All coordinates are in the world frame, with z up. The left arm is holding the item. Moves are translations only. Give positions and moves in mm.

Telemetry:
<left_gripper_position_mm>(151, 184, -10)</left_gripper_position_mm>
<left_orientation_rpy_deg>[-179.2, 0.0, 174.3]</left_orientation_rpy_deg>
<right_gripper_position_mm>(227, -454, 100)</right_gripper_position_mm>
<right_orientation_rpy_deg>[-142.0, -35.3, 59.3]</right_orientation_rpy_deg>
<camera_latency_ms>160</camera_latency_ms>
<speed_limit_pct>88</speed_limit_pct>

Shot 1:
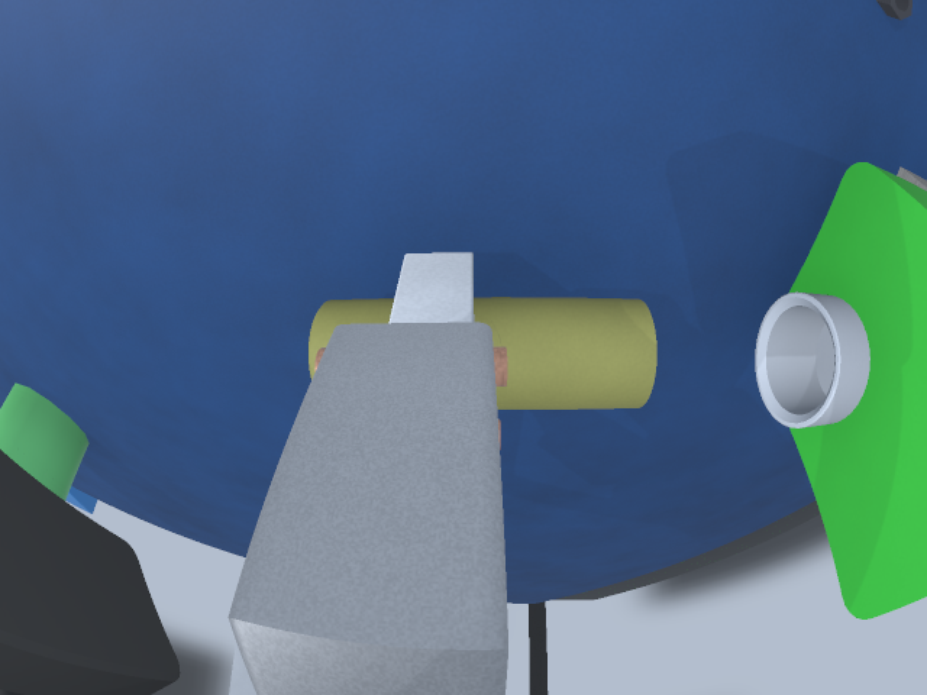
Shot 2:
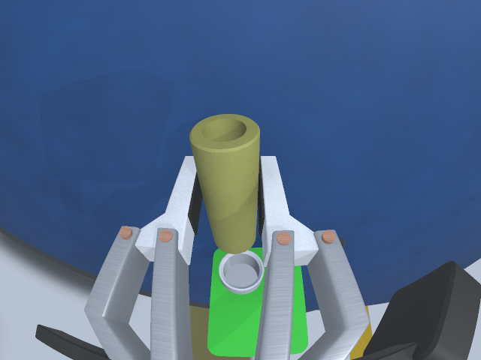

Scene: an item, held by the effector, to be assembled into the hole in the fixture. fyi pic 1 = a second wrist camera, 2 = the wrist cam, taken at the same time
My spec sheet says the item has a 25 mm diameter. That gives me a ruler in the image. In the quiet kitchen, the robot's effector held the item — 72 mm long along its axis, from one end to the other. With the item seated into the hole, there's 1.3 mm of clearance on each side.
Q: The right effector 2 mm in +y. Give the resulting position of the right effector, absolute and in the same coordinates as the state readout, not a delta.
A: (227, -452, 100)
